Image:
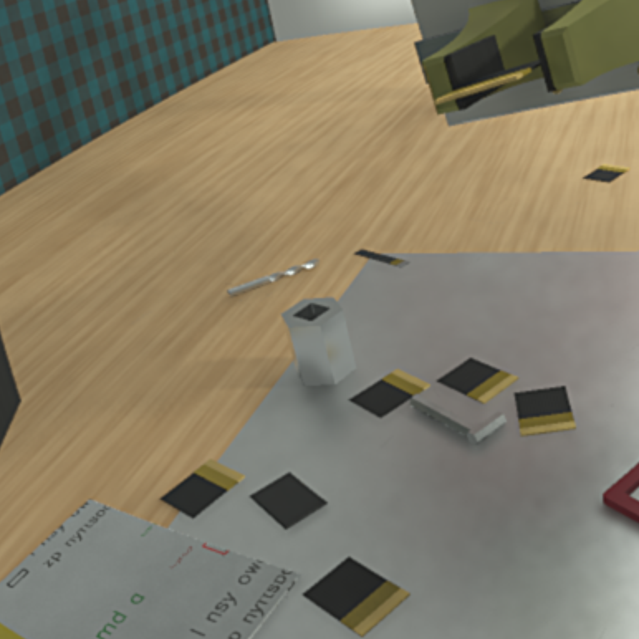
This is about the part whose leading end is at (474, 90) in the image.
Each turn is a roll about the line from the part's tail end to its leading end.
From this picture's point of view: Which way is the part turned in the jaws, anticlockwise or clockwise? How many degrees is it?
4.6° anticlockwise

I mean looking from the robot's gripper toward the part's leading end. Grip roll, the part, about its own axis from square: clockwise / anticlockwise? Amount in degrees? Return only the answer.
4.6° clockwise

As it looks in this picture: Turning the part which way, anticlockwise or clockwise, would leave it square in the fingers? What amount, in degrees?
4.6° clockwise

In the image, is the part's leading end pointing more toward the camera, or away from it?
Toward
